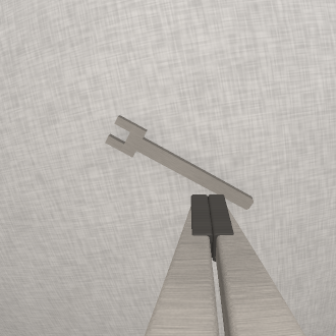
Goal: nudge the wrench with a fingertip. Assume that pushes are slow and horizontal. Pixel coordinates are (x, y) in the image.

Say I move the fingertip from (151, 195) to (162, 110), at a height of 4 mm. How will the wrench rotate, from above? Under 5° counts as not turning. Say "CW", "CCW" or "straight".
CW
